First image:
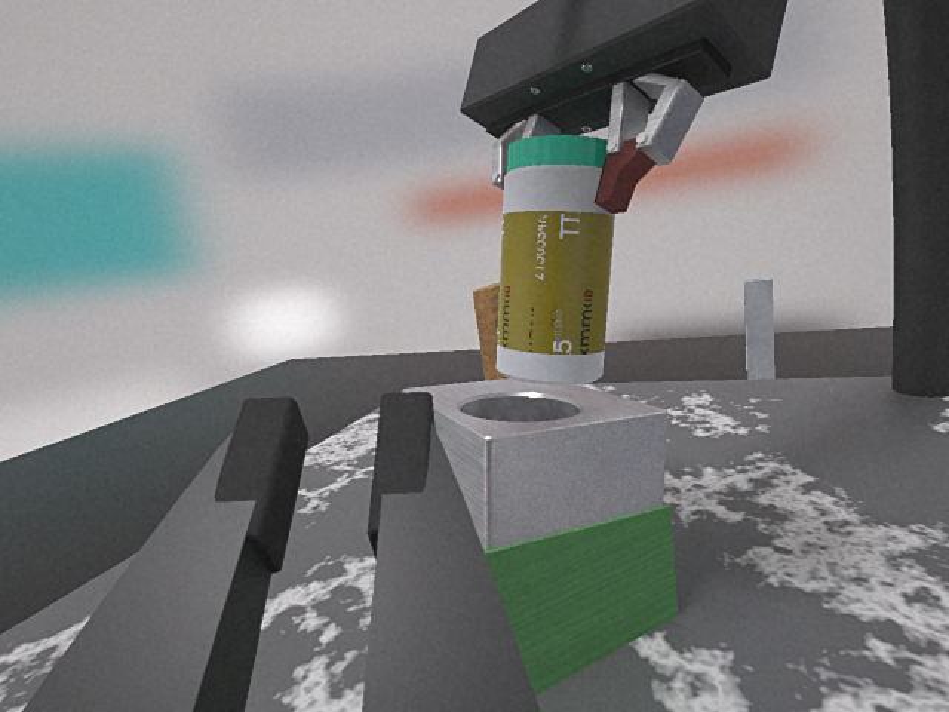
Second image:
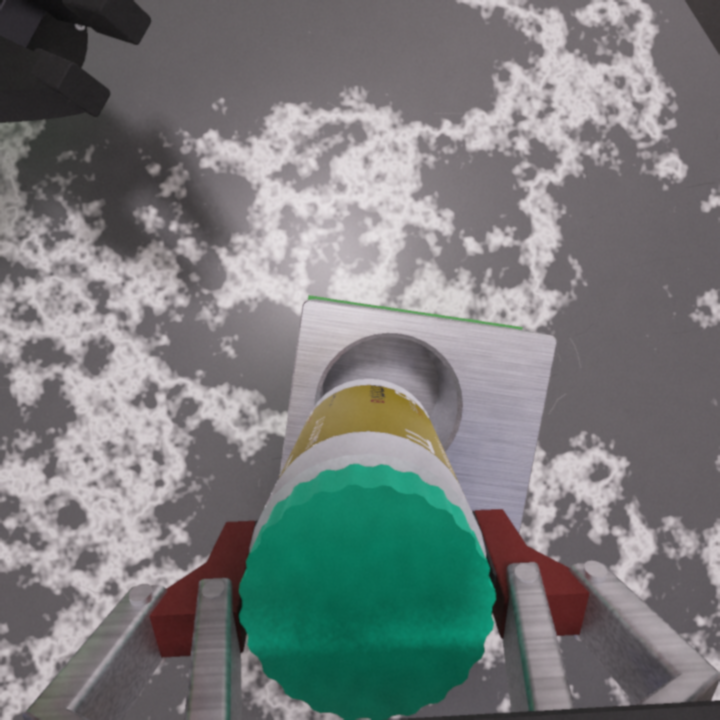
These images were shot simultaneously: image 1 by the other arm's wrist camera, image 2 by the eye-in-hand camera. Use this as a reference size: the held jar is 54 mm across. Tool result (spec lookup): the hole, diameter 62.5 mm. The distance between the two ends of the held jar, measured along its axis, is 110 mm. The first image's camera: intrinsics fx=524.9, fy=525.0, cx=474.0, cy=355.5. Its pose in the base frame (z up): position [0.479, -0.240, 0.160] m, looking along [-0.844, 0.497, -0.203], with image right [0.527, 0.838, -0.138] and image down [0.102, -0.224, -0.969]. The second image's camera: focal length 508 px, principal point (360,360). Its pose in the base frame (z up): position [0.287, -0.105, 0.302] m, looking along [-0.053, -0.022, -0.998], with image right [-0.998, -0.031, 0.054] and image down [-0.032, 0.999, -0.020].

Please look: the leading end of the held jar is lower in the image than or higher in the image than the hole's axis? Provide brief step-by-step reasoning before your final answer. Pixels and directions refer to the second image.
Leading end at (368,442), hole at (388,407)
Gap along the axis ≈ 17.1 mm
Pushed straight in, it lands at (366,431)
Its miss has a component of 24.0 px toward the bottom of the picture
Scale that way ≈ 2.19 px/mm
Offset = 24.0 / 2.19 = 11.0 mm
Answer: lower
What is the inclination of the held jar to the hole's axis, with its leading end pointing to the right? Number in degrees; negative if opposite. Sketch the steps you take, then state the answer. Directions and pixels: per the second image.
Leading end at (368,442)
50 mm back along its center line: (367,489)
If it were straight, that would be at (376,487)
The difference has a component of 8.3 px to the left
At about 3.15 px/mm, that's 8.3 / 3.15 = 2.6 mm
Its rear end leans asin(2.6 / 50) = 3° that way, so its leading end points to the right
Answer: 3
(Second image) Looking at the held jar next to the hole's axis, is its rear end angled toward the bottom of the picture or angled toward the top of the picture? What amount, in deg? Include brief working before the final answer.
Leading end at (368,442)
50 mm back along its center line: (367,489)
If it were straight, that would be at (376,487)
The difference has a component of 1.9 px toward the bottom of the picture
At about 3.03 px/mm, that's 1.9 / 3.03 = 0.6 mm
Its rear end leans asin(0.6 / 50) = 1° that way, so its leading end points toward the top of the picture
Answer: down, 1 degree
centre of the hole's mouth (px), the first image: (519,405)
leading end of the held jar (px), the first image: (548,373)
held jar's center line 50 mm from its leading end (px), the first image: (554,275)
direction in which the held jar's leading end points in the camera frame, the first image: [-0.03, 0.98, 0.18]
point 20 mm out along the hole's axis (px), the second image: (393,417)
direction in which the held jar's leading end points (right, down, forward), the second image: [0.02, -0.14, 0.99]
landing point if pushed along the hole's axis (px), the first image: (547,406)
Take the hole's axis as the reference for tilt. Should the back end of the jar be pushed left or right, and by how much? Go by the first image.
Left, 3°
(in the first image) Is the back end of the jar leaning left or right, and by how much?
Right, 3°
